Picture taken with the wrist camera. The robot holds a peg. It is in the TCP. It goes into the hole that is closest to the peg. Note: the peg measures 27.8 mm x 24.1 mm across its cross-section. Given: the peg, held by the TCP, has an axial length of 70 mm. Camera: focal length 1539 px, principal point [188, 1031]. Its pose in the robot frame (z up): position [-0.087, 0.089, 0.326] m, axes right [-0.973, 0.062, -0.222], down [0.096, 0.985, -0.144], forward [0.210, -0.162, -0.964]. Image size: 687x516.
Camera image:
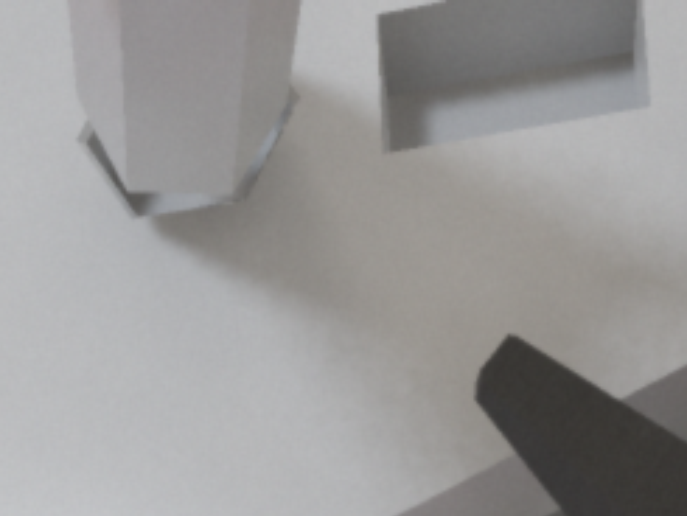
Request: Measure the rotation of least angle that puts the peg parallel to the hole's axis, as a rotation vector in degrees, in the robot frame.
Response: [11, 13, 0]
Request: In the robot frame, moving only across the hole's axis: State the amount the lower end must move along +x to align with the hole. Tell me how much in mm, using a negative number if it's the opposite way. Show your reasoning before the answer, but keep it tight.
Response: Move right ≈ 0.0 mm, along [-0.98, -0.20, 0.00]
Move farther from the camera ≈ 3.3 mm, along [0.20, -0.98, 0.00]
x: 0.0 × -0.98 + 3.3 × 0.2 = 0.7 mm
So: 0.7
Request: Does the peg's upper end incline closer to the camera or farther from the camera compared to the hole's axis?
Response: Closer
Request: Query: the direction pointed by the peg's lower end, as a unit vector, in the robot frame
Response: [0.22, -0.20, -0.95]
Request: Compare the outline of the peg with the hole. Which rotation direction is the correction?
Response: Counterclockwise
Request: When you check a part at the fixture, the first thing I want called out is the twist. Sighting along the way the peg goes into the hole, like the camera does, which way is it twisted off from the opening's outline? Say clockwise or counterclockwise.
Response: clockwise
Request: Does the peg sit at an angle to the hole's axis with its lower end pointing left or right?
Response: Left
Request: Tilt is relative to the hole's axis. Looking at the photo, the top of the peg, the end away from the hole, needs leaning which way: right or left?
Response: left
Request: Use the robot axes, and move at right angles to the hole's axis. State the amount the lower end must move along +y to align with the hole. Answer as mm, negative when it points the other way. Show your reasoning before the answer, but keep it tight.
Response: Move right ≈ 0.0 mm, along [-0.98, -0.20, 0.00]
Move farther from the camera ≈ 3.3 mm, along [0.20, -0.98, 0.00]
y: 0.0 × -0.2 + 3.3 × -0.98 = -3.2 mm
So: -3.2
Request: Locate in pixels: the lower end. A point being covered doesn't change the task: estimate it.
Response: [181, 104]
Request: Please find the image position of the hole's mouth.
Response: [186, 119]
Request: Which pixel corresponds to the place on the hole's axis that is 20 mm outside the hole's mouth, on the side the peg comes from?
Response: [151, 5]
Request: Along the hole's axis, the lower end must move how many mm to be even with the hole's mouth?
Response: 6.5 mm
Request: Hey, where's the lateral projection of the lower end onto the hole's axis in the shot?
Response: [175, 84]
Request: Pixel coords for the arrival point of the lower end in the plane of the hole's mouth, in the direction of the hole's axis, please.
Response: [192, 139]
